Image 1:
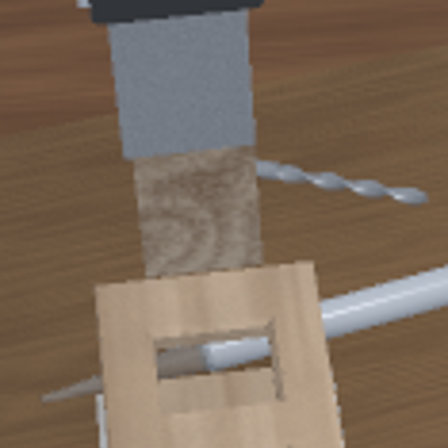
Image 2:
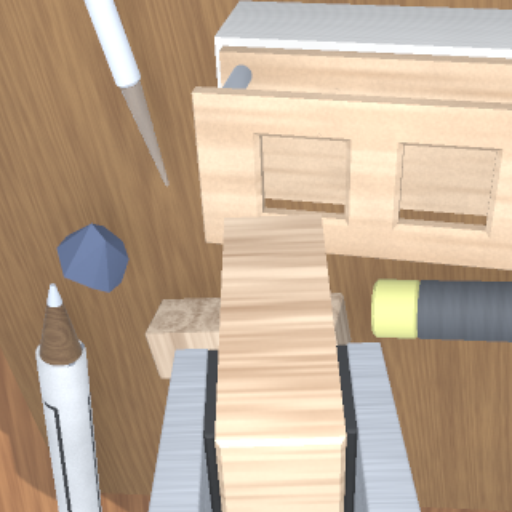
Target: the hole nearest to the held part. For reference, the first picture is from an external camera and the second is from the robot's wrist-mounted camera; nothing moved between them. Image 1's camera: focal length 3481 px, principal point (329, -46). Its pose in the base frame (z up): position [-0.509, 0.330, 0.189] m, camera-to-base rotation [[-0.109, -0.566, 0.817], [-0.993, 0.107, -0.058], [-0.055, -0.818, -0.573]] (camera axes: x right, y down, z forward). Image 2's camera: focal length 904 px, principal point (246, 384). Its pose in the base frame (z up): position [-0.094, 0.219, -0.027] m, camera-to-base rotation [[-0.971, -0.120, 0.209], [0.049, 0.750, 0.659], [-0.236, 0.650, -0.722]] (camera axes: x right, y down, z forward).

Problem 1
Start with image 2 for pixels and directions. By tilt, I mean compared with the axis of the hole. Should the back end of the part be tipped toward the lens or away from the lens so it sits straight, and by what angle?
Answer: Away from the lens, 4°
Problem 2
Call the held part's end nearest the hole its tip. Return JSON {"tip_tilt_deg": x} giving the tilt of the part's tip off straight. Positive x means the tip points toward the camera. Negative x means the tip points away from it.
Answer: {"tip_tilt_deg": -4}
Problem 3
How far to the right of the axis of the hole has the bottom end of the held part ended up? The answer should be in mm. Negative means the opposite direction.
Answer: 0.2
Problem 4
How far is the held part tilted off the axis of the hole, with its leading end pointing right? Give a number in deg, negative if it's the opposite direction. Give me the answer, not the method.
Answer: -13
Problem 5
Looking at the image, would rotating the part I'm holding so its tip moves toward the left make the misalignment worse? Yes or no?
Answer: Yes
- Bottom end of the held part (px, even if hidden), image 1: (199, 227)
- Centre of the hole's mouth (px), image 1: (214, 365)
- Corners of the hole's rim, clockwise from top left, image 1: (152, 333), (266, 320), (277, 397), (160, 410)
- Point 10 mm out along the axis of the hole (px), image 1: (209, 321)
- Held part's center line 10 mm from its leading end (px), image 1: (196, 190)
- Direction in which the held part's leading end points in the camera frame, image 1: [0.03, 0.66, 0.75]
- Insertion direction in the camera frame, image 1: [0.05, 0.82, 0.57]
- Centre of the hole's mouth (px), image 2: (302, 181)
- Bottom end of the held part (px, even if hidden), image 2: (274, 254)
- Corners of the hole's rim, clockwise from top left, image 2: (258, 138), (345, 143), (343, 222), (261, 215)
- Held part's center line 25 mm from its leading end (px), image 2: (276, 329)
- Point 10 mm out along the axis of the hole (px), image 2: (293, 202)
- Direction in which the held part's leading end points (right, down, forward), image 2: [0.00, -0.66, 0.75]
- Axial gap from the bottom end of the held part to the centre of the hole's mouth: 30.8 mm
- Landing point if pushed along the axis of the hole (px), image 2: (302, 181)
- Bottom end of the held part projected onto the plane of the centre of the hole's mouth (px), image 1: (213, 365)
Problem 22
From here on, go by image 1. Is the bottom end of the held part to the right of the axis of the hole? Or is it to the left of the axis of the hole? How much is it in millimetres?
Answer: 0.2 mm left
